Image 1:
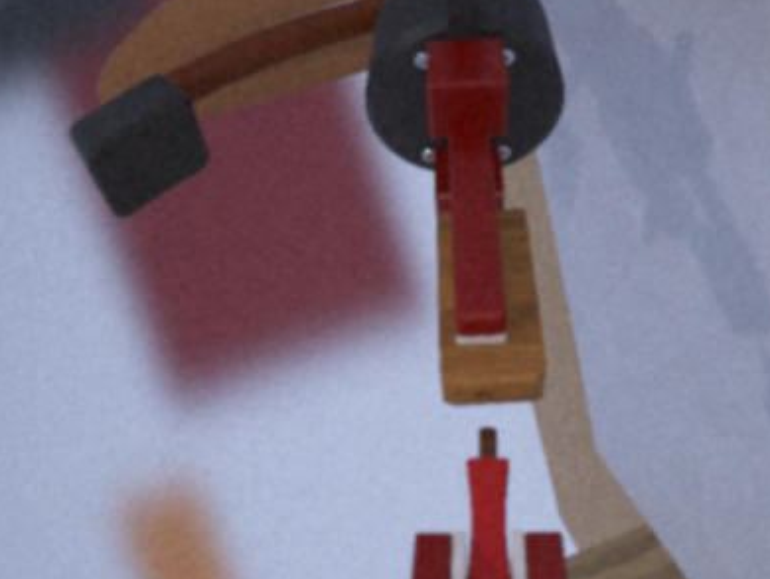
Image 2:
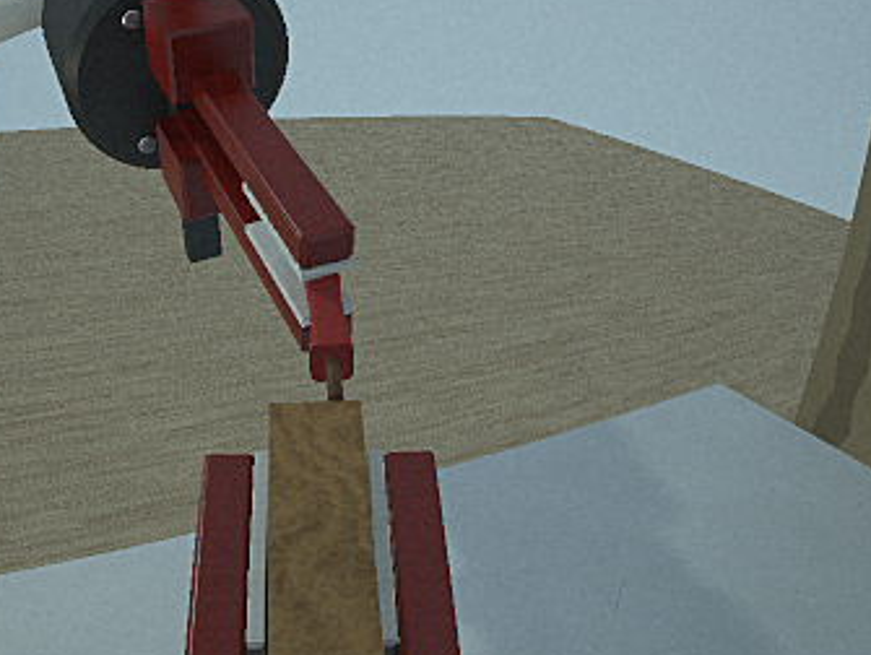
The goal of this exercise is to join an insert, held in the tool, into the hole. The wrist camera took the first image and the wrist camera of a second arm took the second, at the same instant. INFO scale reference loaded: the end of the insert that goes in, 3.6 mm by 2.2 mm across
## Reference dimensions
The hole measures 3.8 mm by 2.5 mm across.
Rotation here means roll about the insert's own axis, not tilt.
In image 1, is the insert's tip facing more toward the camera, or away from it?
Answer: Away
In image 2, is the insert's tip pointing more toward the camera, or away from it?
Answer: Toward
